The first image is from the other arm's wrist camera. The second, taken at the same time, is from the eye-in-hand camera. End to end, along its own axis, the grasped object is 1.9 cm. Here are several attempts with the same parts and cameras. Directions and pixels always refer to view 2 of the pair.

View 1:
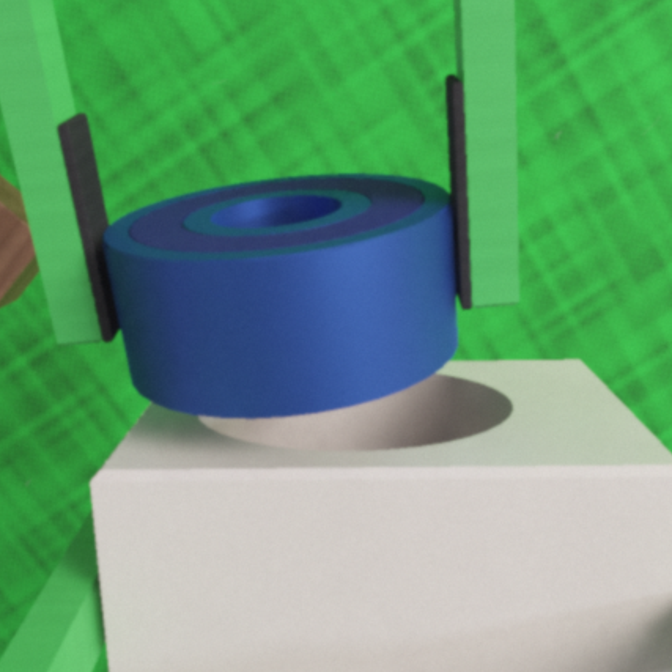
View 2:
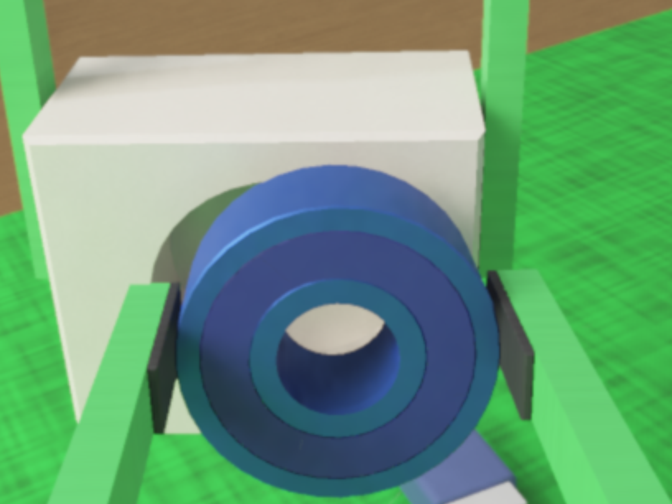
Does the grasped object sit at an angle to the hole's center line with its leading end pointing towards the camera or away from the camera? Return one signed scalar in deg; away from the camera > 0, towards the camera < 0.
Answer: 9

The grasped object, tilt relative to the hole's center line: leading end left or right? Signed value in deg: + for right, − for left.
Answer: -3

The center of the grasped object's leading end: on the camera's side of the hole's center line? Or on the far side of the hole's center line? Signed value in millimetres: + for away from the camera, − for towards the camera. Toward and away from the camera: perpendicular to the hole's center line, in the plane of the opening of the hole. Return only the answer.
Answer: -7

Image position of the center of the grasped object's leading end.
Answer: x=333, y=304

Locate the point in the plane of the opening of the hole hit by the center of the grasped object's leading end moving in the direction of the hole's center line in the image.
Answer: x=335, y=273

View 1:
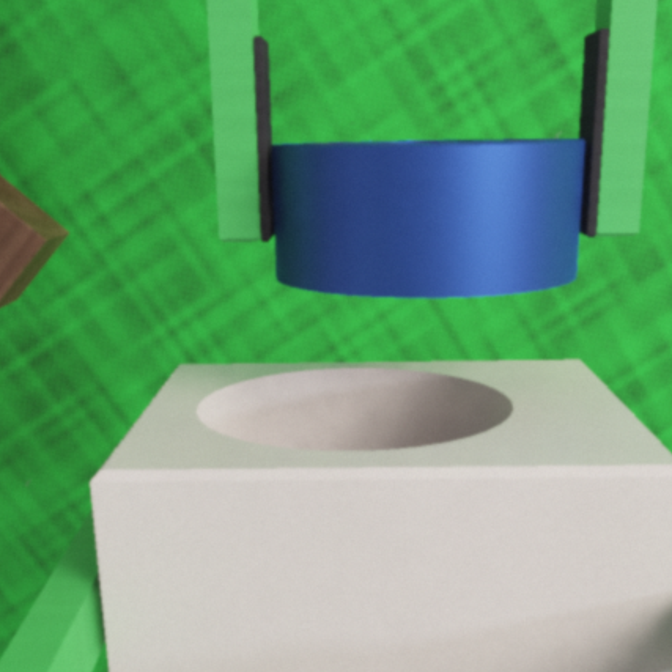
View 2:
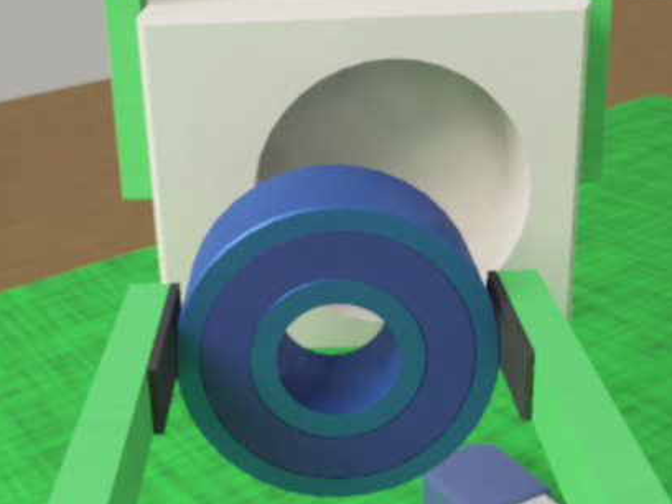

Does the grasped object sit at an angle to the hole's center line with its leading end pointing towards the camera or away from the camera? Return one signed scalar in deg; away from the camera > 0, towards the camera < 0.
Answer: 0

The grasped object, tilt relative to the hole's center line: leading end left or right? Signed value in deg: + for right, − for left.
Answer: 0

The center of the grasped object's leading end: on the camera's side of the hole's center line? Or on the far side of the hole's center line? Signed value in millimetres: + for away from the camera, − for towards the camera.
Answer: 10

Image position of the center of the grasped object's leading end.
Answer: x=333, y=304

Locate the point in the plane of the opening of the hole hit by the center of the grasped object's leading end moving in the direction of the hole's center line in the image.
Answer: x=329, y=263

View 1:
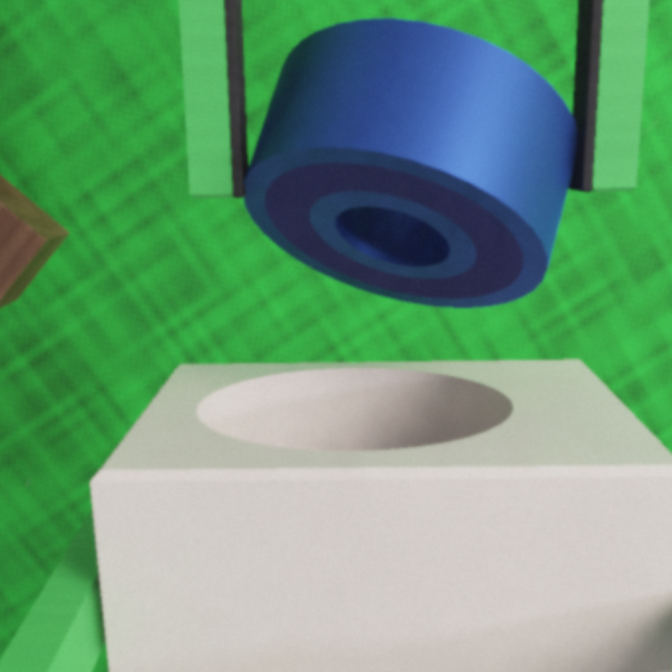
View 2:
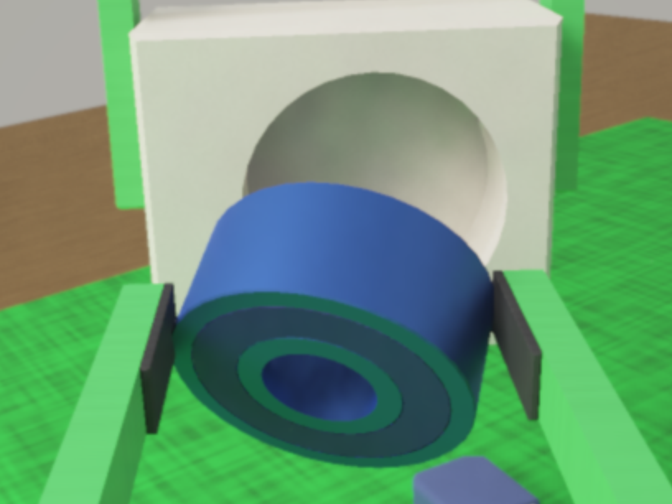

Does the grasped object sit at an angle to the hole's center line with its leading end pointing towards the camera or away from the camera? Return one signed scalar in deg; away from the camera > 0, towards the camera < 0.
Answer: -29

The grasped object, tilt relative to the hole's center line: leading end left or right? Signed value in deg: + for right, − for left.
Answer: 21

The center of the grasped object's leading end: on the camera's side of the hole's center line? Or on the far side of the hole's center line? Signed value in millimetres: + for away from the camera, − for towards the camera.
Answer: 5

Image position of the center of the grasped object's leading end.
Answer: x=349, y=284

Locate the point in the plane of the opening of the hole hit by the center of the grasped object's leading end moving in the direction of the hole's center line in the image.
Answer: x=342, y=236

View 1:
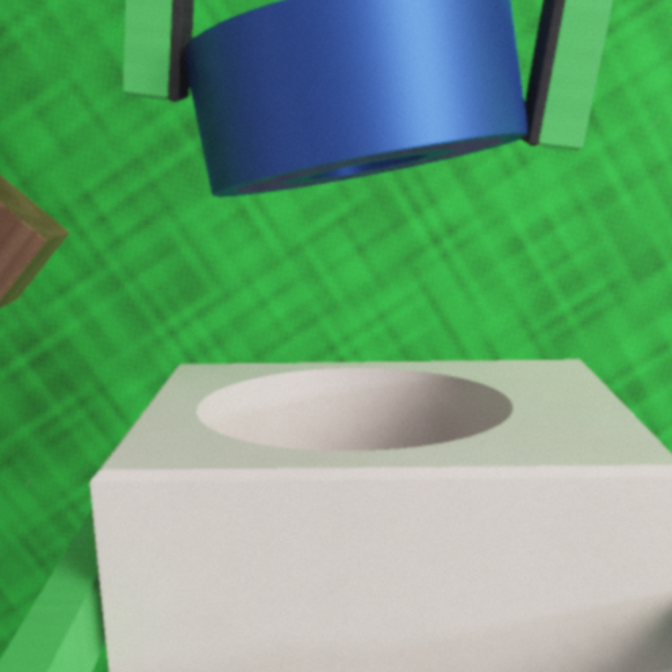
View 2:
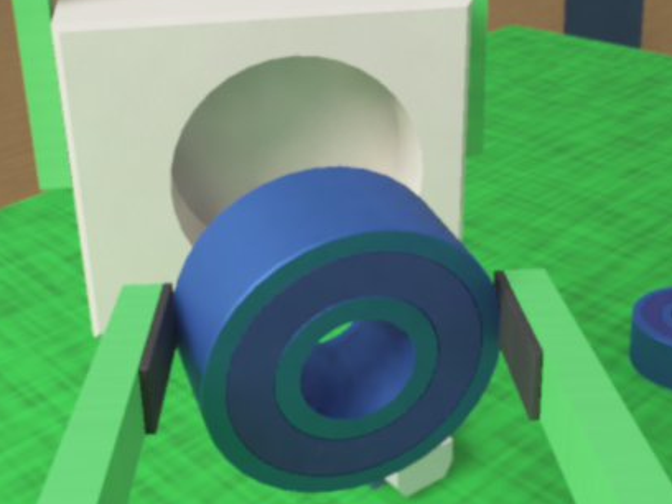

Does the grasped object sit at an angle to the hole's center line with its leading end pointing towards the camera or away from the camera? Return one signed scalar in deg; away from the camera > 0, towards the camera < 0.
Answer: -8

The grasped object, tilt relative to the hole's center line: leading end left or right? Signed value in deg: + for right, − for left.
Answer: -8

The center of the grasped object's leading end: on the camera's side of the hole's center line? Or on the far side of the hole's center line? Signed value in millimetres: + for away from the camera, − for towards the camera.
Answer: 6

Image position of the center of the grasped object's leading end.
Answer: x=315, y=298

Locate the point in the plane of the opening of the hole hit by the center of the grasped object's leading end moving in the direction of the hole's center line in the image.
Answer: x=287, y=215

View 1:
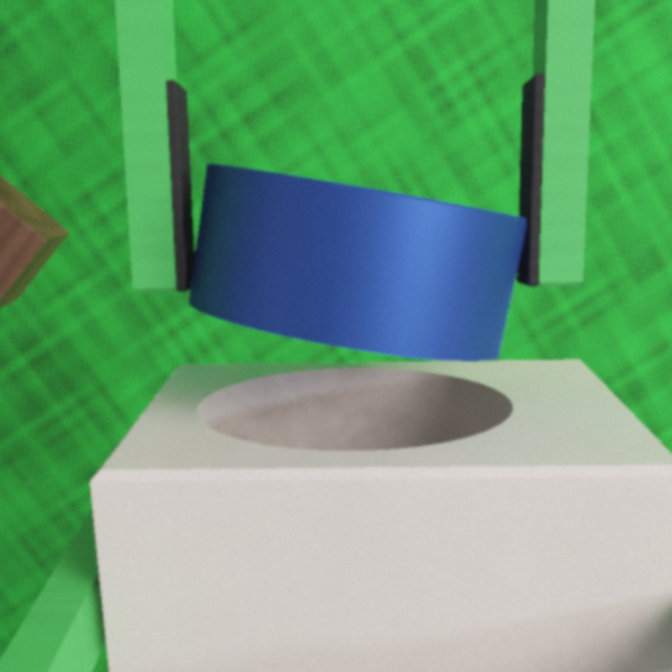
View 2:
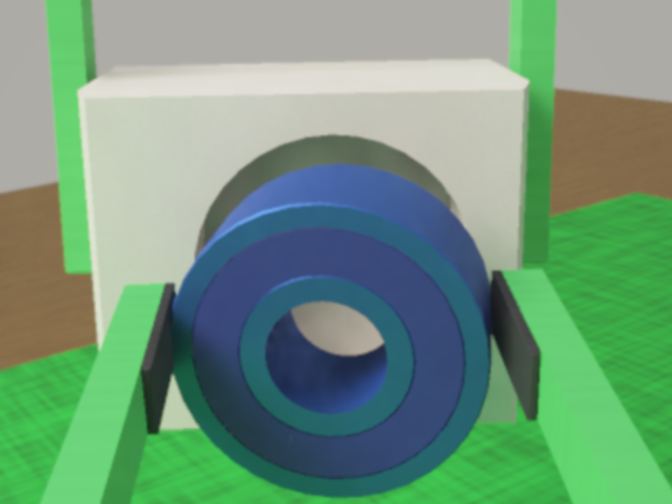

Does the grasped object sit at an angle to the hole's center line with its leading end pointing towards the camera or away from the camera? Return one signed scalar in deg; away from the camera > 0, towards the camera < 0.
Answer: -3

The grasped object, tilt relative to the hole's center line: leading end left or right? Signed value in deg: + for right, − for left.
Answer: 11

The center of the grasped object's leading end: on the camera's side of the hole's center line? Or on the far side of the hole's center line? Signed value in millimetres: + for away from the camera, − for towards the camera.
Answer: 2

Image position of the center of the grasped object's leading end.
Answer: x=344, y=305

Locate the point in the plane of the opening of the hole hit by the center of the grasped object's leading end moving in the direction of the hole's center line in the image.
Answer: x=341, y=283
